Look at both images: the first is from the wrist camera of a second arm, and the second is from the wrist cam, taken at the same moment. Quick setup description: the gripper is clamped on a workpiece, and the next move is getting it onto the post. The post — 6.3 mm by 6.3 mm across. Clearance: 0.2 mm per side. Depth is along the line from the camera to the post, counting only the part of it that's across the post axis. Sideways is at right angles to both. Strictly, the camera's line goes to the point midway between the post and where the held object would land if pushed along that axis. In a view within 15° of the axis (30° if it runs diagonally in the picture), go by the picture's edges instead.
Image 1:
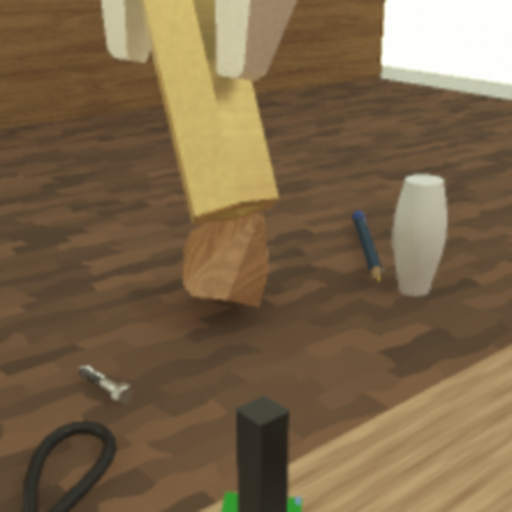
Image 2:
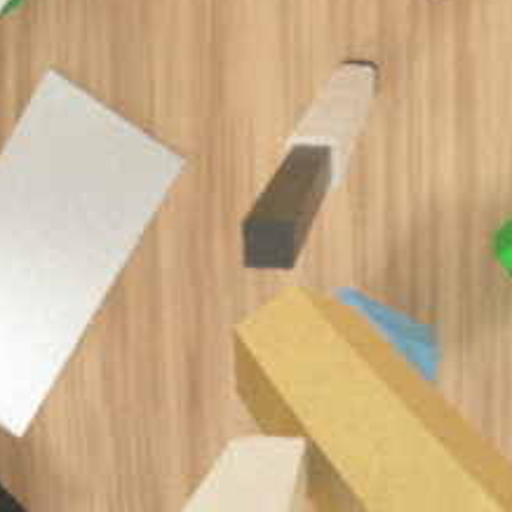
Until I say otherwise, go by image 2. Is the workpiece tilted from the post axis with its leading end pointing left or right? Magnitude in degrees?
28° left

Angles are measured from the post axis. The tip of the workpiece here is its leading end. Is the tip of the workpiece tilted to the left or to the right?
The tip is tilted to the left.
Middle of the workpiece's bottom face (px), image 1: (234, 213)
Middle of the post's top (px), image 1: (262, 410)
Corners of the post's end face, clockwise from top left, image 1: (234, 409), (264, 395), (290, 411), (260, 425)
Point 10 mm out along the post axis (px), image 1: (262, 355)
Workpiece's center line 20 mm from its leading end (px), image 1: (204, 82)
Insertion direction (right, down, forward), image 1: [0.01, 0.89, 0.45]
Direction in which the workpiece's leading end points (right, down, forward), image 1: [0.23, 0.97, 0.01]
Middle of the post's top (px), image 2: (268, 244)
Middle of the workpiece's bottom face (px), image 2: (295, 348)
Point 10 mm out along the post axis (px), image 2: (254, 269)
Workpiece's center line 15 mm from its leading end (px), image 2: (356, 424)
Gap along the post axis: 30.6 mm
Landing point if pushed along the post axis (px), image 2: (328, 256)
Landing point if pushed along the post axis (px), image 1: (238, 389)

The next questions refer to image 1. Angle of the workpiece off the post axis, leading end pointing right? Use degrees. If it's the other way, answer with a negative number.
13

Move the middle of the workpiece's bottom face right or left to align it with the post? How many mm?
3.9 mm right

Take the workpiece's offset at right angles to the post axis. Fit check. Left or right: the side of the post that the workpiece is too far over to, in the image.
Left
